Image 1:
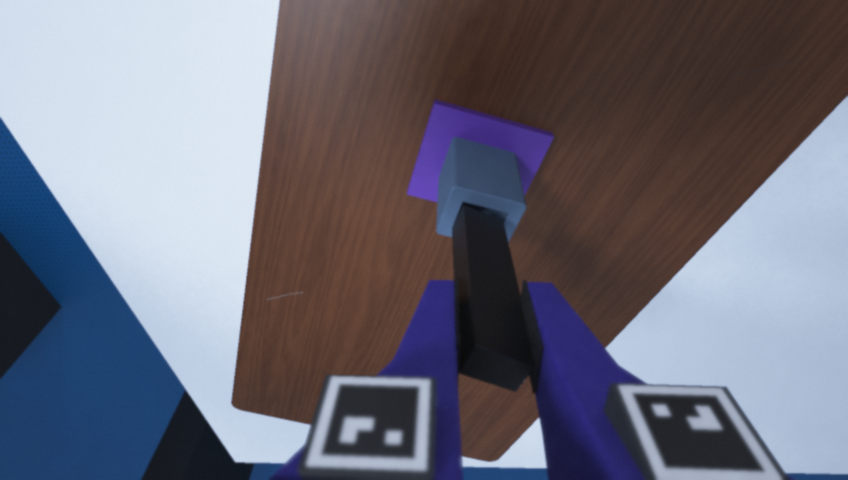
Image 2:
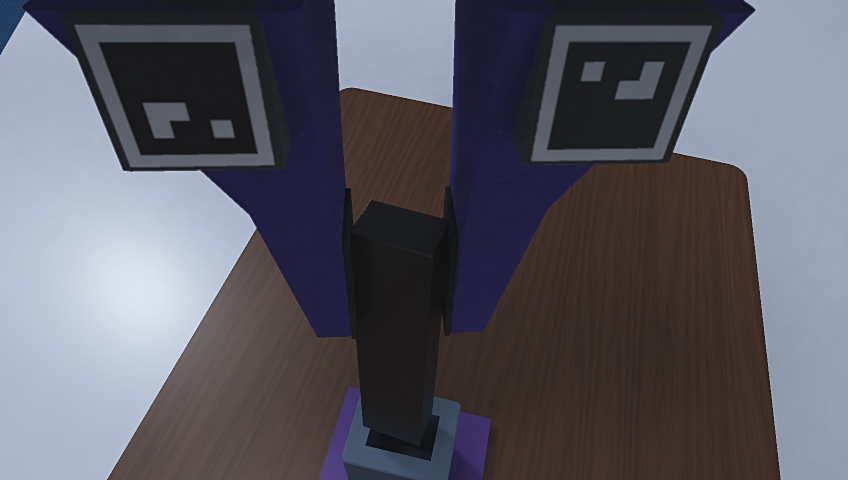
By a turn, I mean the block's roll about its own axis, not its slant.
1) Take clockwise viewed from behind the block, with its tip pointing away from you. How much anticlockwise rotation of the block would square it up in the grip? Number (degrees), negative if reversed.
23

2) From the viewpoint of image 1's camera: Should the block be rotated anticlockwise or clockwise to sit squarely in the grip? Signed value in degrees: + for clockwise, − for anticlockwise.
-23

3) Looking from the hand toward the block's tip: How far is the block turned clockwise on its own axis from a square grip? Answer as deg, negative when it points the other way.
23
